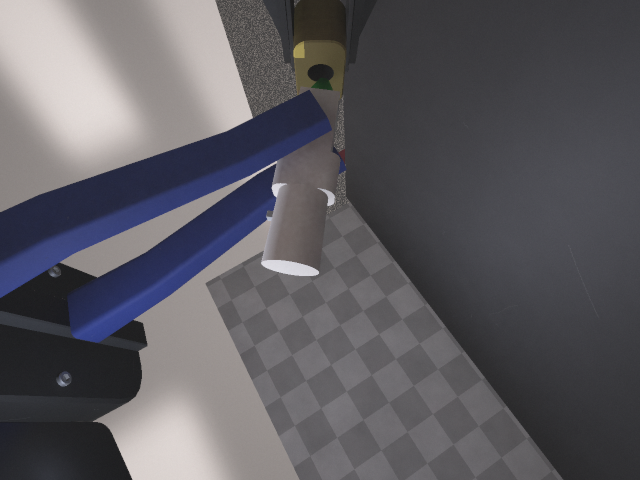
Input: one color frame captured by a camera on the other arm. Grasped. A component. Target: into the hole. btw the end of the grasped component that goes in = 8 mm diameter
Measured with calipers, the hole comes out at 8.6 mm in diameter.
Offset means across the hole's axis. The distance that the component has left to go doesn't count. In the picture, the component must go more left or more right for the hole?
More left
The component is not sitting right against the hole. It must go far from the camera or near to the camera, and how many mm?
Near to the camera, by 3 mm.
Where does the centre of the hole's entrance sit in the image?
[320, 73]
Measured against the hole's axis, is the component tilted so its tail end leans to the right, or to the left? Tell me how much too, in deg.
9° left
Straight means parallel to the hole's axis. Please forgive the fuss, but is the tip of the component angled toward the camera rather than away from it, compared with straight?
No
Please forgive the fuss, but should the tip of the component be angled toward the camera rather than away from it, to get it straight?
Yes
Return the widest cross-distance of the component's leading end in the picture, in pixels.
11
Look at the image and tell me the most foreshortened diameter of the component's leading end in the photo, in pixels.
8
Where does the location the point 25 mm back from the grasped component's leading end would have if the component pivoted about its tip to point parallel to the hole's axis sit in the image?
[324, 149]
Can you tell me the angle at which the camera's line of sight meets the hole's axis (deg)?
51
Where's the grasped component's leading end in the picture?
[323, 81]
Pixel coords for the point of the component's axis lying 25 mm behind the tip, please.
[312, 146]
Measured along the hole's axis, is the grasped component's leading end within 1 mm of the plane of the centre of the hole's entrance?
Yes
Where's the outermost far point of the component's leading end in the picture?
[323, 85]
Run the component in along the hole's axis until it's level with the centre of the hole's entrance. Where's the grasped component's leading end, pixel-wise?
[323, 80]
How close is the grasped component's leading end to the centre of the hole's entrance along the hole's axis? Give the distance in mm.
0 mm
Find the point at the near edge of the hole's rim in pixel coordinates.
[320, 64]
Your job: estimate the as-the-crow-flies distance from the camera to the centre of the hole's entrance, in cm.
13.4 cm
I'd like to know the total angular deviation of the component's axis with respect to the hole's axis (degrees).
9
